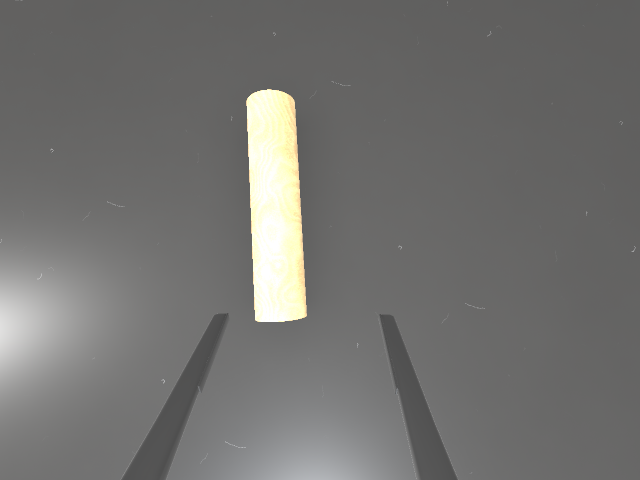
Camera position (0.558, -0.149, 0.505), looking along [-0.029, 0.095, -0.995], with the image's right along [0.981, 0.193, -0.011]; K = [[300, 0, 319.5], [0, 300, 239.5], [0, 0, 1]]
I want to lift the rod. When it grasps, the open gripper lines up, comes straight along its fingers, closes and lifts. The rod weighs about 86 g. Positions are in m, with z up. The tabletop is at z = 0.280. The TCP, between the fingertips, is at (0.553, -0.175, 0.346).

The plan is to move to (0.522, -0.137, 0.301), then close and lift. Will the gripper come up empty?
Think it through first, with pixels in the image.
Open fingertips: (217, 241) and (331, 242)
Their height above the table: 0.021 m
Way in: clear.
The fingers overlap it by 0.018 m from their tips.
Width at the pads: 0.033 m
Once gripped, the pads press on it about 10° from head-on.
Weight: about 86 g
Center of mass: (276, 206)
The pads can hold that.
Answer: No
